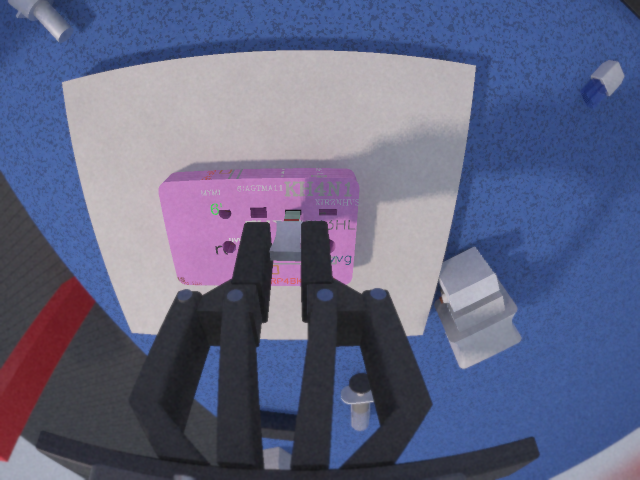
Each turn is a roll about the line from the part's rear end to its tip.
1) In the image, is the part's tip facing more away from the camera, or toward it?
away
